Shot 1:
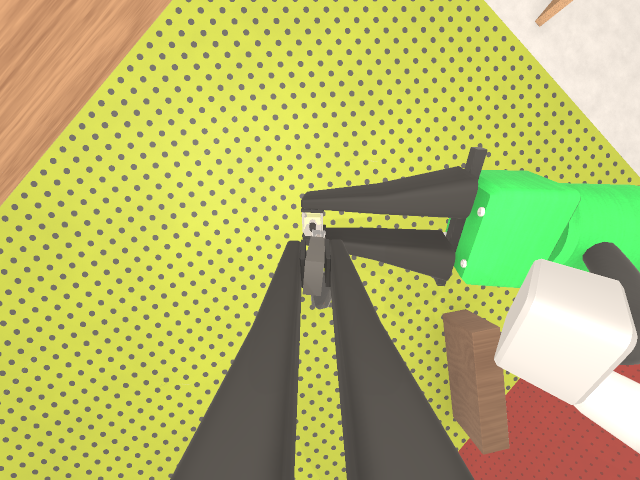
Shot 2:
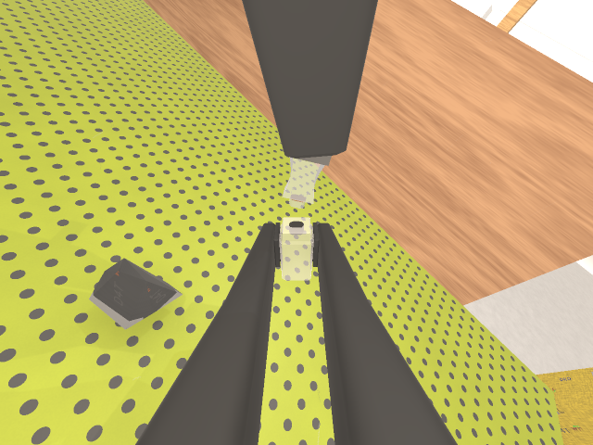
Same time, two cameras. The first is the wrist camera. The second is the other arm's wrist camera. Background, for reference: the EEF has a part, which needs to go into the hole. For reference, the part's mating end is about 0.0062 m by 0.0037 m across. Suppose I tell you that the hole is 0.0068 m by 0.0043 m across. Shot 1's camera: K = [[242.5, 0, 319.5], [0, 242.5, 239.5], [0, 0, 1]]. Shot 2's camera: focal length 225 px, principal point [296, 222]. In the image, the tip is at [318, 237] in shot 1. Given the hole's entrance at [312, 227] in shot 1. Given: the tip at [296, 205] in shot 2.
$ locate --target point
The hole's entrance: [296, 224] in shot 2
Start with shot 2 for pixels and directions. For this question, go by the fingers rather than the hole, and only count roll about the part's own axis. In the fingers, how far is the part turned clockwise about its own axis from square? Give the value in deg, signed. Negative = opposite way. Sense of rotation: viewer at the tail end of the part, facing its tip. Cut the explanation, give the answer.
6
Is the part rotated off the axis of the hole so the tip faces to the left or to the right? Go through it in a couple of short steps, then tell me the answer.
Tip at [296, 205]
10 mm back along its center line: [301, 184]
If it were straight, that would be at [296, 184]
The difference has a component of 5.1 px to the right
At about 2.65 px/mm, that's 5.1 / 2.65 = 1.9 mm
Its tail end leans asin(1.9 / 10) = 11° that way, so its tip points to the left
So: left
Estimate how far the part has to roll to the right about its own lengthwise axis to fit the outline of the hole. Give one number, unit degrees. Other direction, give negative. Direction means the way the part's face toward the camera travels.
6
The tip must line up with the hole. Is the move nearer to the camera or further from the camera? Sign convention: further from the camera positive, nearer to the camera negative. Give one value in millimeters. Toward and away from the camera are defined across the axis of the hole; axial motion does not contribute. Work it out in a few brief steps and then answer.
Shot 2: tip at [296, 205], hole at [296, 224]
Shot 1: tip at [318, 237], hole at [312, 227]
Let g be the gap along the axis, d the offset away from shot 2's camera, and s the offset to the right in shot 2
s ≈ 0.0 mm
In shot 2 it looks 7.8 mm out along the axis: 0.72 g + 0.69 d = 7.8
In shot 1 it looks 3.4 mm across the axis (right is positive): -1.0 d - 0.02 s = 3.4
Solving: g = 14.1 mm, d = -3.4 mm
So: 3.4
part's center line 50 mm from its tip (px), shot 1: [313, 276]
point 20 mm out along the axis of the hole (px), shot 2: [296, 188]
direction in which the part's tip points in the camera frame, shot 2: [-0.19, 0.75, 0.63]
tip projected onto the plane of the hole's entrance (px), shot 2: [296, 229]
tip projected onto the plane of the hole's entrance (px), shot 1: [317, 227]
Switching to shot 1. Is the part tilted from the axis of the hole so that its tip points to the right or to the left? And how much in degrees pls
right, 3 degrees
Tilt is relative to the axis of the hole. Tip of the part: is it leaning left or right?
Right.
